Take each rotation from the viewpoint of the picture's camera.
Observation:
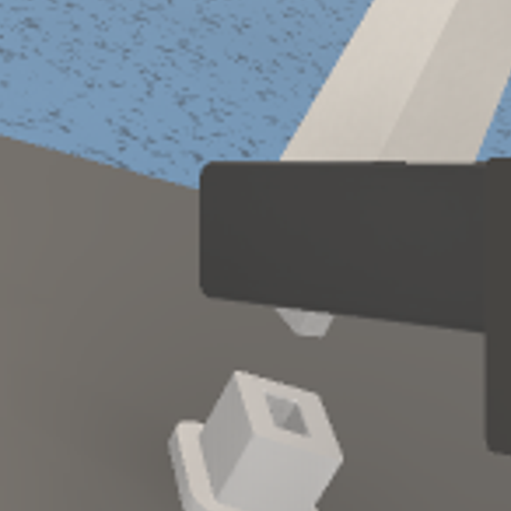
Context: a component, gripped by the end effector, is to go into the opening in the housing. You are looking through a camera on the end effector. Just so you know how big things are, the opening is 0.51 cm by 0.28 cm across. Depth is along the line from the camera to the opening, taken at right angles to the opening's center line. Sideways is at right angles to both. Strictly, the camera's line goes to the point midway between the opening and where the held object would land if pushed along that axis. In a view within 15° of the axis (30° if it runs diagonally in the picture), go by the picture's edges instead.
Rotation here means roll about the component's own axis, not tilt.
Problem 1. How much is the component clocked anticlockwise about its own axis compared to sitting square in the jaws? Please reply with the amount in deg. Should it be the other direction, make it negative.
-17
